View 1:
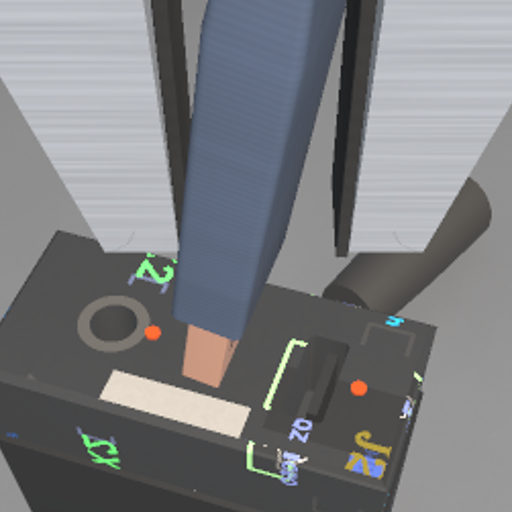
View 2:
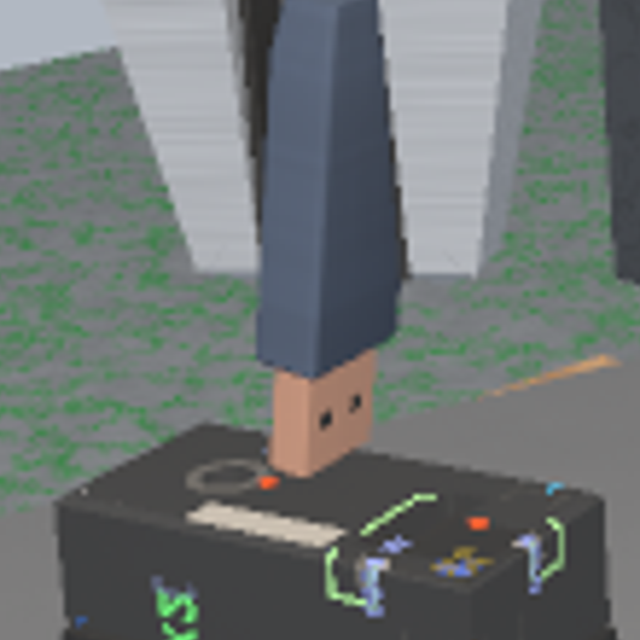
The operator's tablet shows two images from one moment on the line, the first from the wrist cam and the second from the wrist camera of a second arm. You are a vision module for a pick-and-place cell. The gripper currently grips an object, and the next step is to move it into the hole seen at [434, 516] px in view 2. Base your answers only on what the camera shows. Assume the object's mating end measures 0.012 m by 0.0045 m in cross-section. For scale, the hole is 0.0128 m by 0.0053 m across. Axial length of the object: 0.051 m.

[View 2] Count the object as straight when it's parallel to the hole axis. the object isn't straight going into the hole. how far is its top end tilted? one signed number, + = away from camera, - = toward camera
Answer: -6°

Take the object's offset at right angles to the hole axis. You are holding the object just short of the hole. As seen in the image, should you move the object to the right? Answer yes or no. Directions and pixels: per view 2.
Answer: Yes

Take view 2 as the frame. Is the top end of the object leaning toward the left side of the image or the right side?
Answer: Right side

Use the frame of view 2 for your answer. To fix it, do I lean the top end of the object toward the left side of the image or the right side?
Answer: Left side

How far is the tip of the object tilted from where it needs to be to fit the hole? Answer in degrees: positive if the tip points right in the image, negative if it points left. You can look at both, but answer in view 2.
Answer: -7°

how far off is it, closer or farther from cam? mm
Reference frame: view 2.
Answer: farther, 4.1 mm

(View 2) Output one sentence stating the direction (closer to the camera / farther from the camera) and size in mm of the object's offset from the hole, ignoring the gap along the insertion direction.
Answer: The object is 4.1 mm farther from the camera.

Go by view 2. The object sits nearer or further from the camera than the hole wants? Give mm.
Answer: Further, 4.1 mm.

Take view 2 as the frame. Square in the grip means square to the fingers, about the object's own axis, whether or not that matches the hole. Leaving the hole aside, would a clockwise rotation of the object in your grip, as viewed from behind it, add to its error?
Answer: Yes

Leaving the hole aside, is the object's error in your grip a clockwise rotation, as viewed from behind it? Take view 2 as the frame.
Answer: Yes
